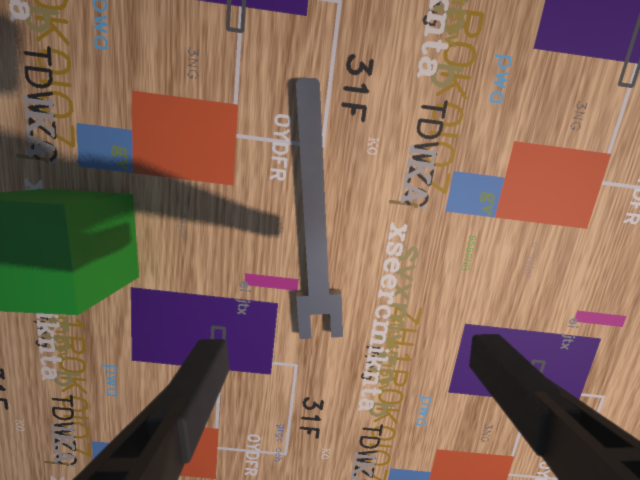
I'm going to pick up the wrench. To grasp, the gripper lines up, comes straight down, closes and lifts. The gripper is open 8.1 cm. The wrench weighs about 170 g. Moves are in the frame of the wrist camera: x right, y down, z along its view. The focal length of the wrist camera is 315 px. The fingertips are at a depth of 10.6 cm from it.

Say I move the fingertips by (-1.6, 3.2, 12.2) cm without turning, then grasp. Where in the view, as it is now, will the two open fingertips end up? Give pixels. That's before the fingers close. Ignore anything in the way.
(256, 337) and (367, 335)

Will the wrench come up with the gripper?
Yes.

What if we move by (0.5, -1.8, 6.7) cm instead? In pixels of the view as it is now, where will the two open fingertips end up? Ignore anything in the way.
(272, 277) and (420, 274)

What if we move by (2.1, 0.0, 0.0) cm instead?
(290, 355) and (531, 351)

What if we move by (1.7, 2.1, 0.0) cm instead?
(278, 418) and (519, 413)
